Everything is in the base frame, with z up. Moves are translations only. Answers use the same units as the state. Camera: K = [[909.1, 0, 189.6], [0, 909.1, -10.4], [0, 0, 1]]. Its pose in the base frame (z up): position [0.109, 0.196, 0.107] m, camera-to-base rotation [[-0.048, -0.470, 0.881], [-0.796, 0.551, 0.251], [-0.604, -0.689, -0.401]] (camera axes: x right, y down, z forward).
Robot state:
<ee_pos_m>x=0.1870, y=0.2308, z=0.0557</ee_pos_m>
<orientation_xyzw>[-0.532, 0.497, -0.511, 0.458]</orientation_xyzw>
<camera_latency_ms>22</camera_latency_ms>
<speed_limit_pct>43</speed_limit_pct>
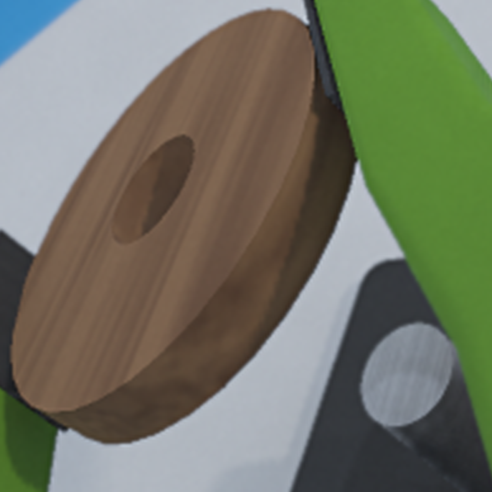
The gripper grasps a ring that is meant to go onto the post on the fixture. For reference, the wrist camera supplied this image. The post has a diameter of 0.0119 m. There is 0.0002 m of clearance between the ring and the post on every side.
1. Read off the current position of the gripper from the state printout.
x=0.1870, y=0.2308, z=0.0557
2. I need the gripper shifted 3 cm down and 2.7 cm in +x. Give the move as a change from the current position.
x=0.0270, y=0.0000, z=-0.0300
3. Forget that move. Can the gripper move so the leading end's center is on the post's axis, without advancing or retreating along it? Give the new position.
x=0.1870, y=0.2282, z=0.0559
